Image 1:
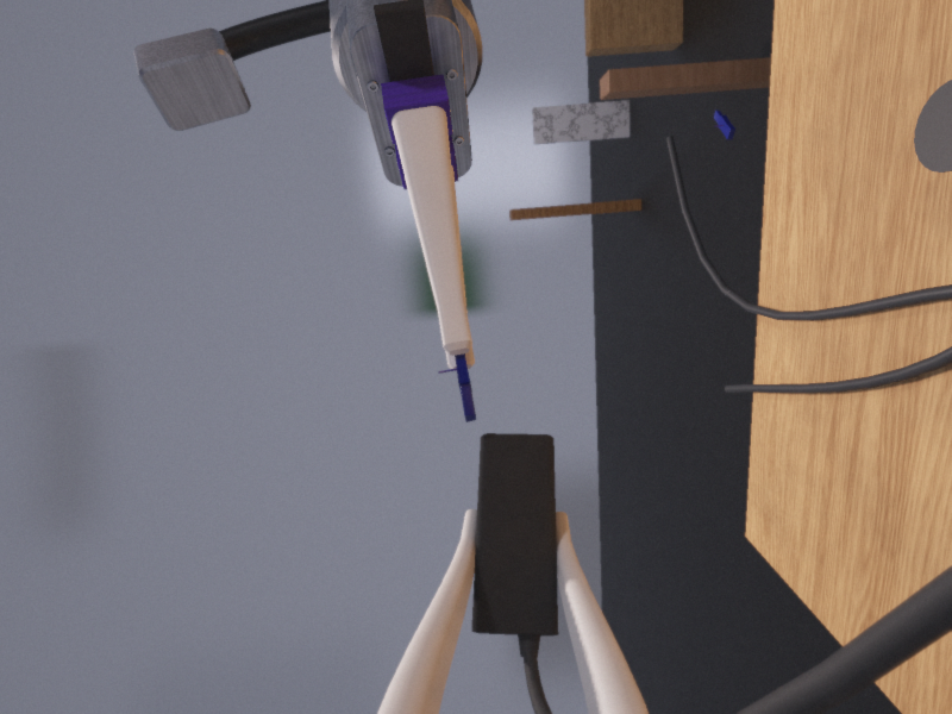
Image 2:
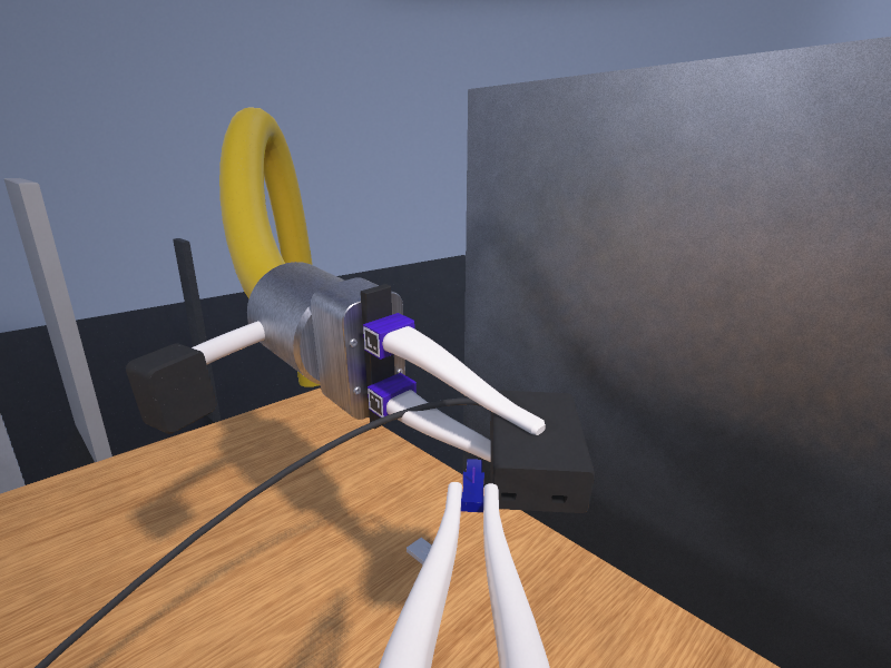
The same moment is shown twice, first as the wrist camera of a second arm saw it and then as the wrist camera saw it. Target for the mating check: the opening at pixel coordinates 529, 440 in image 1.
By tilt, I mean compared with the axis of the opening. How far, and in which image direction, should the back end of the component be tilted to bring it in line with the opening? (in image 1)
12° to the right

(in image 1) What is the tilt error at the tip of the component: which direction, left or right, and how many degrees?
Right, 12°

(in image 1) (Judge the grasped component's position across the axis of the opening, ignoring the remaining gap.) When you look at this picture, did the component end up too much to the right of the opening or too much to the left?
left

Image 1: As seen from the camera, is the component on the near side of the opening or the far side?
near
